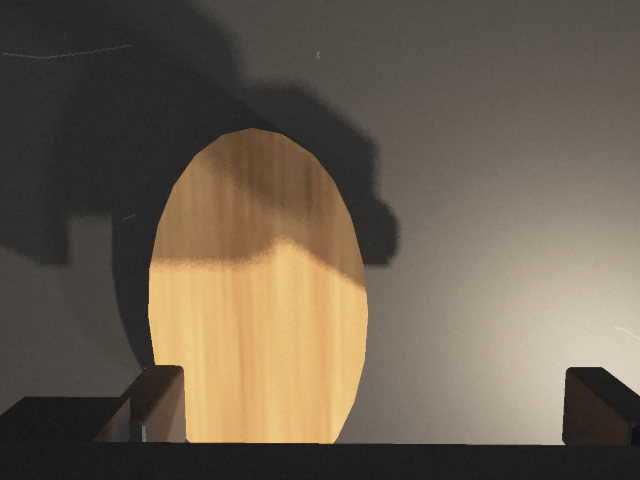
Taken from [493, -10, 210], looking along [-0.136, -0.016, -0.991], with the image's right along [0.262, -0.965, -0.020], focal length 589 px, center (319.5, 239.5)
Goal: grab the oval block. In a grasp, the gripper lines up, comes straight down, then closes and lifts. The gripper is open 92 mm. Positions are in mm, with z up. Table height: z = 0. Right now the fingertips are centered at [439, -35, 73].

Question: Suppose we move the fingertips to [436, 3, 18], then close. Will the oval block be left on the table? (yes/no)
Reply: no

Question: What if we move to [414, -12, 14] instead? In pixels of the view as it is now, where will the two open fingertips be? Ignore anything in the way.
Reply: [145, 382] and [410, 383]

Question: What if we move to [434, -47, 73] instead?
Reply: [227, 433] and [602, 435]

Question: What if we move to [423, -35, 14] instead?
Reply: [216, 376] and [482, 377]

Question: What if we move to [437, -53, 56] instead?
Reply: [264, 402] and [603, 404]

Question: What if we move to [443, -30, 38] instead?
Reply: [201, 338] and [506, 339]

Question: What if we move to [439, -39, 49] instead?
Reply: [219, 372] and [543, 373]
